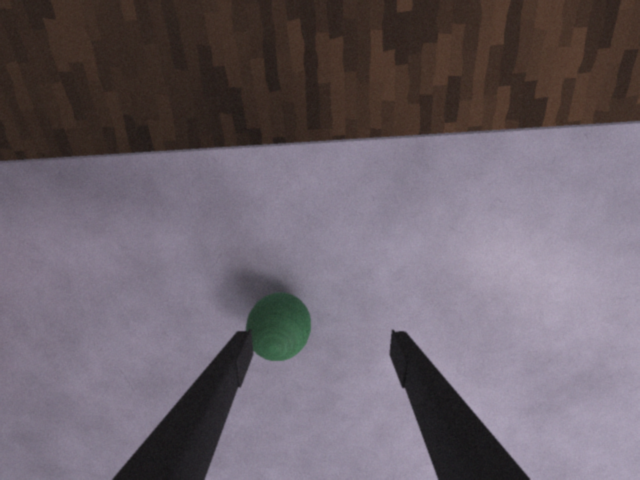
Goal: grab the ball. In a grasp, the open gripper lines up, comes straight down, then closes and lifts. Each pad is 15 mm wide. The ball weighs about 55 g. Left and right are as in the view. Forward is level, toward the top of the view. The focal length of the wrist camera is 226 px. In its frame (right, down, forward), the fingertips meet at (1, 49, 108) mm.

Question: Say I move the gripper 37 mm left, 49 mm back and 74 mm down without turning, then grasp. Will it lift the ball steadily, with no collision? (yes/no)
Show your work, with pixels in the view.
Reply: Open fingertips: (239, 329) and (316, 329)
Their height above the table: 33 mm
Way in: clear.
The fingers overlap it by 23 mm from their tips.
Width at the pads: 53 mm
Once gripped, the pads press on it about 10° from head-on.
Weight: about 55 g
Center of mass: (279, 325), 1 mm horizontally from the middle of where it's gripped
The pads can hold that.
Answer: yes

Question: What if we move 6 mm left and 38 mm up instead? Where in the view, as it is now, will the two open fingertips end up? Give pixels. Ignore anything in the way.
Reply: (198, 425) and (406, 426)

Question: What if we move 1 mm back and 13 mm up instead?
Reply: (244, 364) and (398, 365)
